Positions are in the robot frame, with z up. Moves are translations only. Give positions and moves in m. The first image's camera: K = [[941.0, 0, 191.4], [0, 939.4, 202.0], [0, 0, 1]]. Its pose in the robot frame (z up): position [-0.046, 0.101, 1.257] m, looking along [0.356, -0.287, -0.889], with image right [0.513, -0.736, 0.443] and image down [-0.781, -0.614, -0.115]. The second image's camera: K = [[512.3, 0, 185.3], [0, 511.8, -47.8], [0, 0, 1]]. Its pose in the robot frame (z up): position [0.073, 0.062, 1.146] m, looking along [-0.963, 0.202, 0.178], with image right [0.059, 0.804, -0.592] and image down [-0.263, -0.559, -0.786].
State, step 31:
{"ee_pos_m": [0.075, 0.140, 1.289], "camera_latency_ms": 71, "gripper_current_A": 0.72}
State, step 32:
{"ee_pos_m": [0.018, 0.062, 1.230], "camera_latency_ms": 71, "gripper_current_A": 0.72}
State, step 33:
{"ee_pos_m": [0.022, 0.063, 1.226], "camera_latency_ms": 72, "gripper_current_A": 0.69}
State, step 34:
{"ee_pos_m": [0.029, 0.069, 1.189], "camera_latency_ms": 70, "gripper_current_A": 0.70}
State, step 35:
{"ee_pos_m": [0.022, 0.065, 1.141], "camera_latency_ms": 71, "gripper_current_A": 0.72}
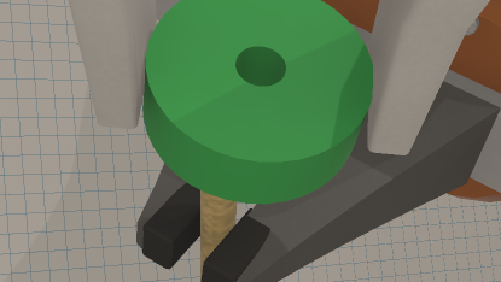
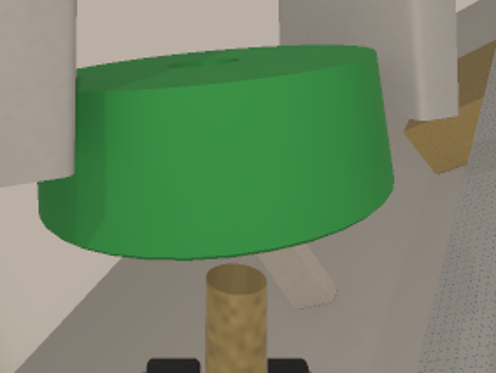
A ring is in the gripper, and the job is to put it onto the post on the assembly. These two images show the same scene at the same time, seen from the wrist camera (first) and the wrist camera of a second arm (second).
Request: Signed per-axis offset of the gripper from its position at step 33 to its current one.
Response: [0.000, 0.002, -0.085]
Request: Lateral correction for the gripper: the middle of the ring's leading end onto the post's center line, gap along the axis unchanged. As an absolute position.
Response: [0.018, 0.068, 1.140]
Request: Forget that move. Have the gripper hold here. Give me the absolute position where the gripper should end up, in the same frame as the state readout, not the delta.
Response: [0.022, 0.065, 1.141]
